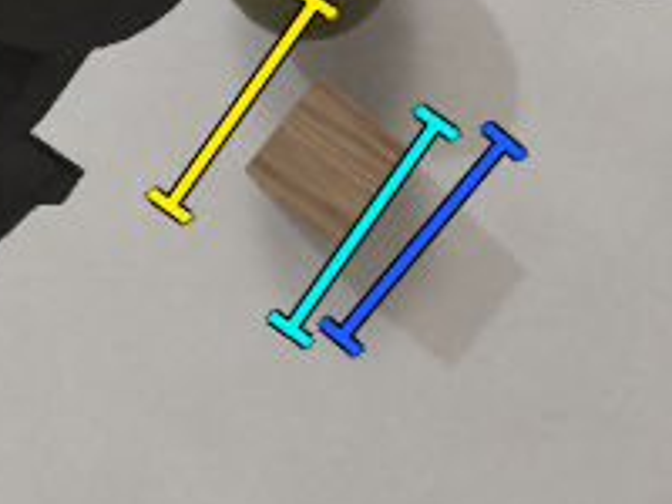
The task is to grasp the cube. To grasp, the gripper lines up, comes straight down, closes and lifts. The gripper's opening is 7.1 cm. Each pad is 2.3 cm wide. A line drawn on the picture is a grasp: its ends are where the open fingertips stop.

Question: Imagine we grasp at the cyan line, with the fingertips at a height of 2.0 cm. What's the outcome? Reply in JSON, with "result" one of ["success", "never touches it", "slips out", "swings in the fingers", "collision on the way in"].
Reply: {"result": "success"}
